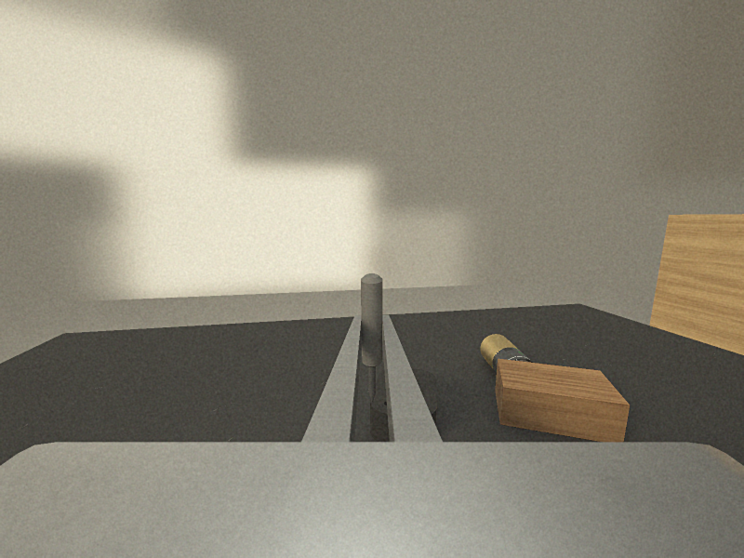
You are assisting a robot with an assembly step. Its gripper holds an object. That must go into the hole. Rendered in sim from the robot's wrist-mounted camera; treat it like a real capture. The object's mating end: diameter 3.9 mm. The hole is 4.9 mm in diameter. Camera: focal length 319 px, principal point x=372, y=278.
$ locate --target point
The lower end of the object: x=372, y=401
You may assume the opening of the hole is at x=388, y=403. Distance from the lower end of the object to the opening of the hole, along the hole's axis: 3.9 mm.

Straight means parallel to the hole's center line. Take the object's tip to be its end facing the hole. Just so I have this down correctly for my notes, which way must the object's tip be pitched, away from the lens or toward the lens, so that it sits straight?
Toward

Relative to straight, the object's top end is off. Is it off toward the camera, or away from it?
toward

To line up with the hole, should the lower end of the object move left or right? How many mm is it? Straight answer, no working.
Right, 9.1 mm

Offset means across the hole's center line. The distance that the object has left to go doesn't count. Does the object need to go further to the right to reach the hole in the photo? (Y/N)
Y

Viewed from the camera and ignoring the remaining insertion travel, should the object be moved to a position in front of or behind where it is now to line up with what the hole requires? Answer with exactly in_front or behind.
behind
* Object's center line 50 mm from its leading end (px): x=371, y=323
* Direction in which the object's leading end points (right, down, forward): [0.00, 0.93, 0.36]
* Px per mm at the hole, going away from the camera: 1.0
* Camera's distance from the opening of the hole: 20.0 cm
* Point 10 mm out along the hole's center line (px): x=388, y=387
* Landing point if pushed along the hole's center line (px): x=372, y=407
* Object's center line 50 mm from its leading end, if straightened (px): x=372, y=316
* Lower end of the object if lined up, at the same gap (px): x=388, y=397
